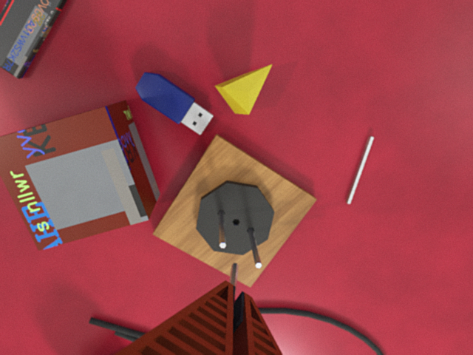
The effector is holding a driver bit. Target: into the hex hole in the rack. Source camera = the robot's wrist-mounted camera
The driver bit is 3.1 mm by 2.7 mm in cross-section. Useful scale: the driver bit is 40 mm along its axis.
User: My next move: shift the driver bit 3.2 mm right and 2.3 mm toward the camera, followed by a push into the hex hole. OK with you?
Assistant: Not yet. Tilt the driver bit's back end 5 degrees right and 9 degrees away from the camera, pivoting on its tip. Then make that move, and slide it straight in.
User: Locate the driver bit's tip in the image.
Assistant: x=235, y=265
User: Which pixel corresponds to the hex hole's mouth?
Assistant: x=236, y=222
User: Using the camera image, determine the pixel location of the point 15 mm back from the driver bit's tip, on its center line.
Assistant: x=233, y=280
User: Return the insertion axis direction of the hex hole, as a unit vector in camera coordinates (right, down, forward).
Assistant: [-0.06, -0.29, 0.95]
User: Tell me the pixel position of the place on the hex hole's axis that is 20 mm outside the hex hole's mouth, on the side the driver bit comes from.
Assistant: x=238, y=238
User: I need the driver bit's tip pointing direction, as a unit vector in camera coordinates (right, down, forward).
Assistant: [0.05, -0.15, 0.99]
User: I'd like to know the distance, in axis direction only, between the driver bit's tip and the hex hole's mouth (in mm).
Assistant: 40.2 mm
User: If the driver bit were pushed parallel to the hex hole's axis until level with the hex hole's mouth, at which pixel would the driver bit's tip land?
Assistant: x=230, y=226
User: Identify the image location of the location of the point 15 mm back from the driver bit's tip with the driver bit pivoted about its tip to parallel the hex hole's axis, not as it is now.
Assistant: x=237, y=285
